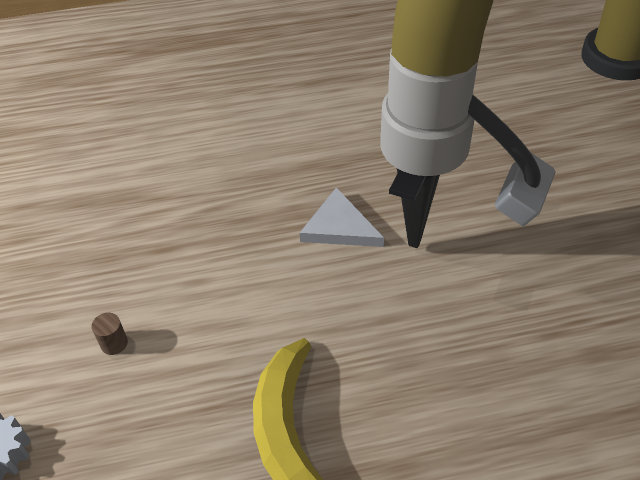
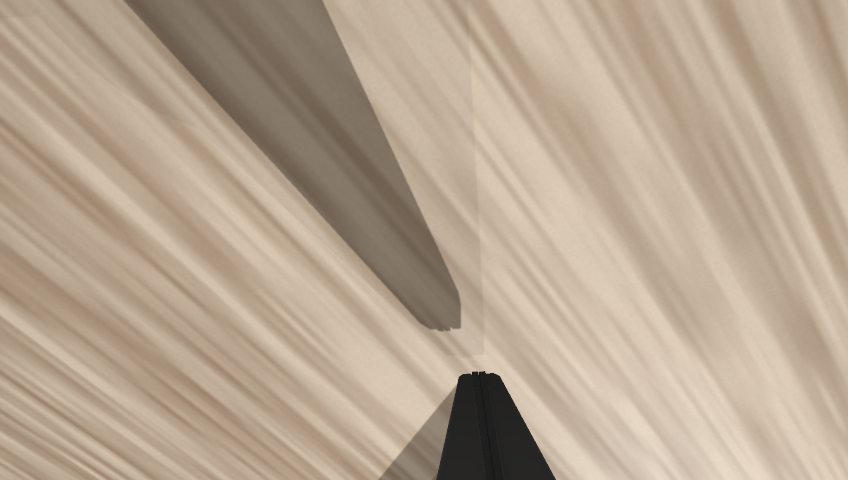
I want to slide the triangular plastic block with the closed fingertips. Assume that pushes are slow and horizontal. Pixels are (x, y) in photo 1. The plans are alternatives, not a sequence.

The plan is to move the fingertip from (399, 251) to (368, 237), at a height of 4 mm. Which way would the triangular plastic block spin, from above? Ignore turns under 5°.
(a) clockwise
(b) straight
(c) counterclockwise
b

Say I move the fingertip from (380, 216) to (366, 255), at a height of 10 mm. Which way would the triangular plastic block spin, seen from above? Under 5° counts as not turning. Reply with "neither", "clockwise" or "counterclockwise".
clockwise

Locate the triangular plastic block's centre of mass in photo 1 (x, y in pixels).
(339, 223)

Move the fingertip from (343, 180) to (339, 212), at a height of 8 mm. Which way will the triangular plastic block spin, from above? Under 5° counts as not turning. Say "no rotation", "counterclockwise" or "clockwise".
counterclockwise

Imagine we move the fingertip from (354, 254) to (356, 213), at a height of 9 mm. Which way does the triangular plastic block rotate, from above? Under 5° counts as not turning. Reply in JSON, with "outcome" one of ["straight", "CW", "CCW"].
{"outcome": "CCW"}

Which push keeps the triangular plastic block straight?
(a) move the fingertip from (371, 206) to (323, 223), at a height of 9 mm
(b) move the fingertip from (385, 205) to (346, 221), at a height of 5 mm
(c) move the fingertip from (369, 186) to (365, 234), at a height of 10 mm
(b)
